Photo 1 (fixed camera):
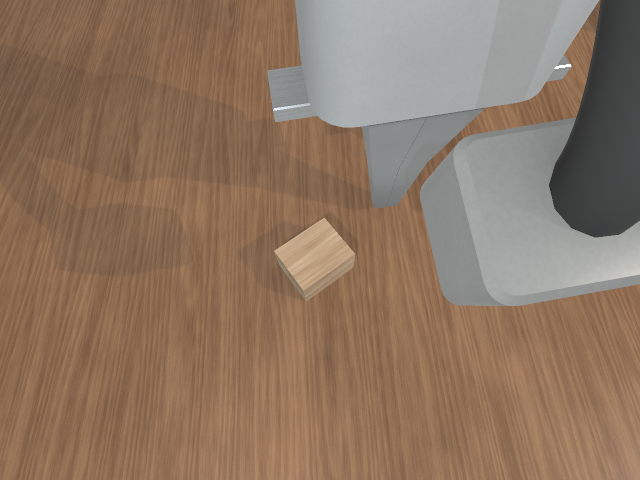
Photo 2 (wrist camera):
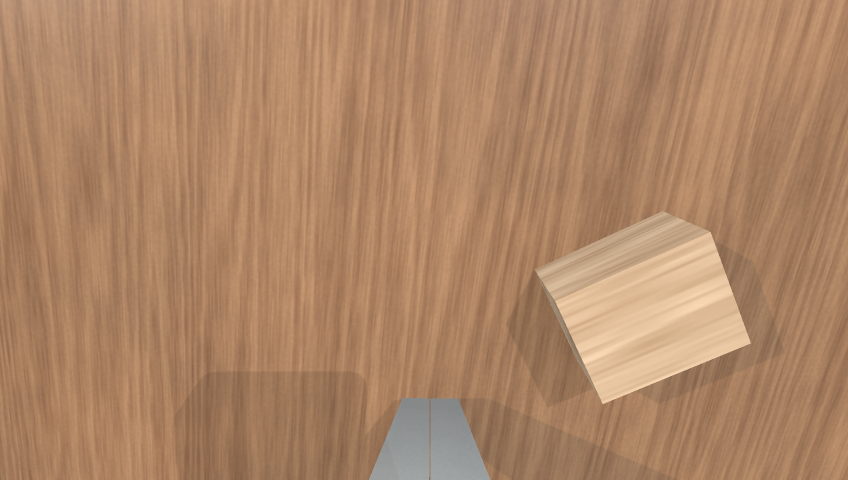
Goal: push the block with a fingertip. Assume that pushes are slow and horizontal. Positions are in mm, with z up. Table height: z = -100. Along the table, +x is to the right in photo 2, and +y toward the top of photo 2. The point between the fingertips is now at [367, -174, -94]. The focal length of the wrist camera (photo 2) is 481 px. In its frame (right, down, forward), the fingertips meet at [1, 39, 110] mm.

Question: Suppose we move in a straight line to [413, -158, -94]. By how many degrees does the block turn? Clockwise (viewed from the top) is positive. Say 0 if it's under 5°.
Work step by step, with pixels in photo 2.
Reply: The push goes from [430, 410] to [638, 348].
In photo 2, it goes mostly right.
The center of mass is at [633, 303]. Projected to the push's height, it's at [627, 297].
The push's line passes below the center of mass.
Pushing right, below the center of mass, turns it counterclockwise.
Answer: -46

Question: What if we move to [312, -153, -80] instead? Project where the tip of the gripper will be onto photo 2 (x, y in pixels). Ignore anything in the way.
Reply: [139, 355]
